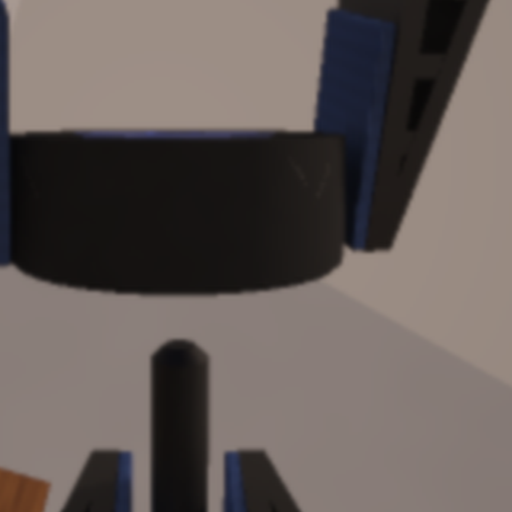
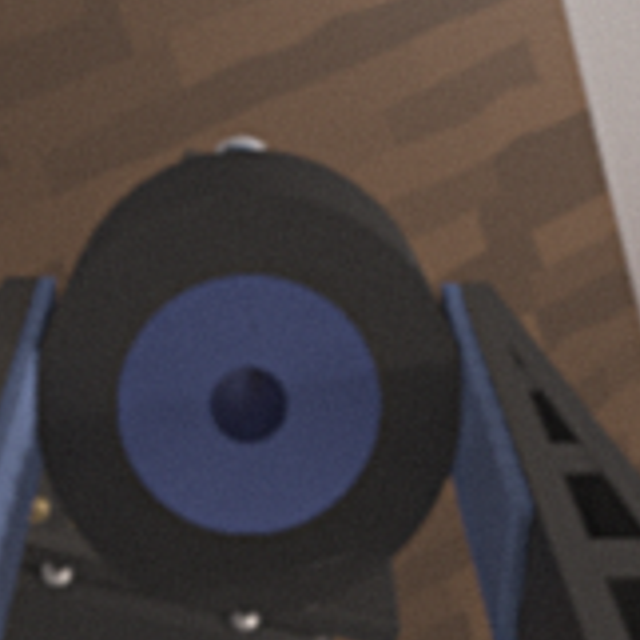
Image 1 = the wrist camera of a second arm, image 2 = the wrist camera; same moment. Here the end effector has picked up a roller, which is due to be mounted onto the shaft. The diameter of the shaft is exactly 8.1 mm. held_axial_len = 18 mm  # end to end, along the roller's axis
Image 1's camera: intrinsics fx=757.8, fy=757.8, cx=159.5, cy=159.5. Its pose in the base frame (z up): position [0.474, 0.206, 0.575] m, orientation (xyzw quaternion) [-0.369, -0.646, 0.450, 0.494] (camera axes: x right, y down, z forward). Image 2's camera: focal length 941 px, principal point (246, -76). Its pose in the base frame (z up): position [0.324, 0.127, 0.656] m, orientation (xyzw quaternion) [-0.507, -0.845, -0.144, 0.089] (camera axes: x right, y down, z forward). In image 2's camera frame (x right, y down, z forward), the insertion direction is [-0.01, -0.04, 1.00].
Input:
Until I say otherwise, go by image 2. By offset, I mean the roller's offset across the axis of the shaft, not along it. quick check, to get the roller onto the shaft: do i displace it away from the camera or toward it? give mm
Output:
away from the camera, 4.0 mm

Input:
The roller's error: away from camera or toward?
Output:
Toward the camera.
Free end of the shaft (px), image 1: (180, 344)
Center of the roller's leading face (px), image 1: (175, 257)
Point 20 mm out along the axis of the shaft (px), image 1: (180, 200)
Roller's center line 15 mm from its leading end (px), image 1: (175, 152)
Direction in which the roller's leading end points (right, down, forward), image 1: [0.00, 1.00, 0.07]
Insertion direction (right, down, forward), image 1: [0.00, 1.00, 0.06]
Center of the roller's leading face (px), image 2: (247, 328)
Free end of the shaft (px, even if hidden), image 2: (243, 318)
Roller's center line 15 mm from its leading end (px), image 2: (248, 392)
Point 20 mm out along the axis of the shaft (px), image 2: (245, 395)
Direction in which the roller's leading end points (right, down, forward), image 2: [-0.01, -0.04, 1.00]
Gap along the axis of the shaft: 11.4 mm
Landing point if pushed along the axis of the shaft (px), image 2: (246, 290)
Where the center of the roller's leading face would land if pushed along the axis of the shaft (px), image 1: (174, 335)
